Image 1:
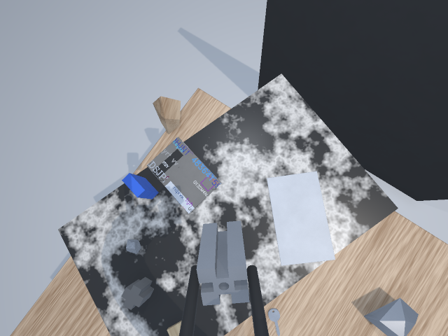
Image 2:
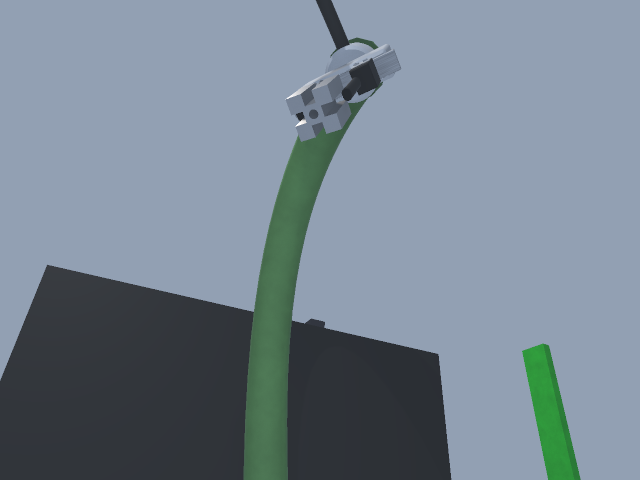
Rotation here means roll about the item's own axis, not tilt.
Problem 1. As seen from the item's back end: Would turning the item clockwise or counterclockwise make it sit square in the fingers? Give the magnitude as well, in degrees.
6 degrees clockwise
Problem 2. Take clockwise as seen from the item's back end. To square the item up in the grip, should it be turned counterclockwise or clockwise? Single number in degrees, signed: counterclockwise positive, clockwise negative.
-6
